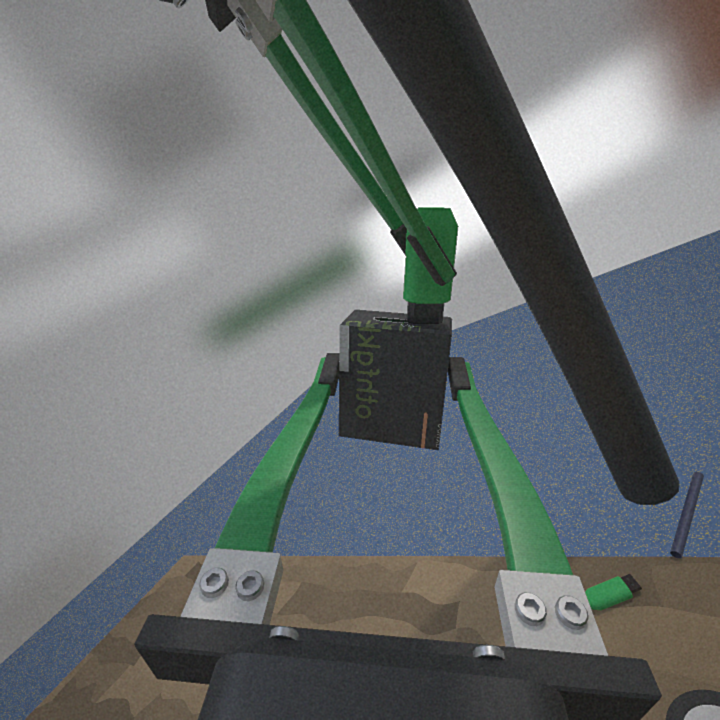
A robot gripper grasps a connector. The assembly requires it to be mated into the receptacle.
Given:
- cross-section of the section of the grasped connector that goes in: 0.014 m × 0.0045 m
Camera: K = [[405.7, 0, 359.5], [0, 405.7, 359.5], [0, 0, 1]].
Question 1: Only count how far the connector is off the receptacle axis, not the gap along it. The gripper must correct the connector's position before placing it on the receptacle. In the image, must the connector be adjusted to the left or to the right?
To the left
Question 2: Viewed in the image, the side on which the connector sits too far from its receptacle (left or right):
Right
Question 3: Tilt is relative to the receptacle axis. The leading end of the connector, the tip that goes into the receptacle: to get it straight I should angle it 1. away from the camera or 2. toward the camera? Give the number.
2
